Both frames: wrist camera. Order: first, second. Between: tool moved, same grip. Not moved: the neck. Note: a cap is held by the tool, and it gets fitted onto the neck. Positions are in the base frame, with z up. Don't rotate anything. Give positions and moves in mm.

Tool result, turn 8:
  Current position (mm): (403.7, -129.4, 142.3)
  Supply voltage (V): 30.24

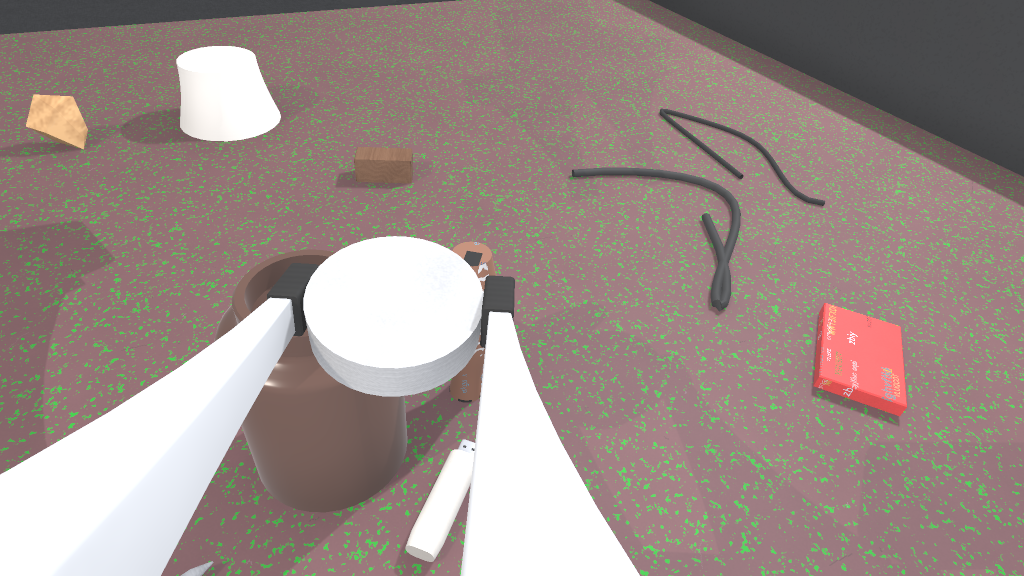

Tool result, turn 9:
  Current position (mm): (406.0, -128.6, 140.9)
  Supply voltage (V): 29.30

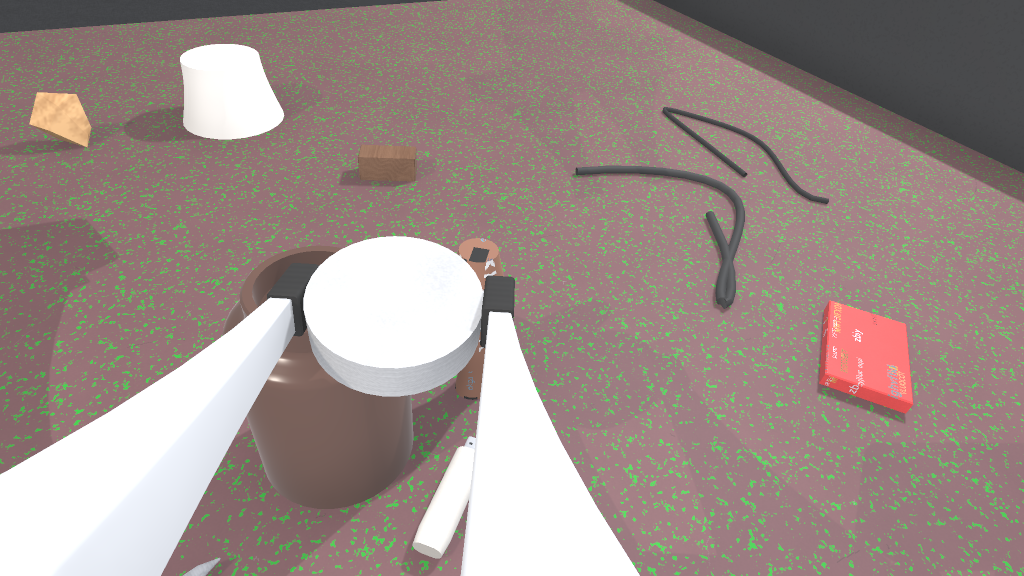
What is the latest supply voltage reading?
29.30 V
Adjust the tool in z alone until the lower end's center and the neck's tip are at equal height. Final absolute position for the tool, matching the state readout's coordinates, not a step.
(406.0, -128.6, 131.9)
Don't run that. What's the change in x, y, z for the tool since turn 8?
(2.3, 0.8, -1.4)
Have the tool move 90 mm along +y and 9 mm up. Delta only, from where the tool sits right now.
(0.0, 90.0, 9.0)
